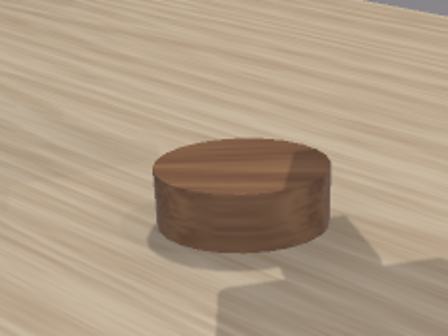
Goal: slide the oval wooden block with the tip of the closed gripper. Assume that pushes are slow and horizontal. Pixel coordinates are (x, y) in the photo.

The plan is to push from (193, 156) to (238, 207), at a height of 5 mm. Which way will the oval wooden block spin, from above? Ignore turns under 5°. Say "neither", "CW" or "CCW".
neither
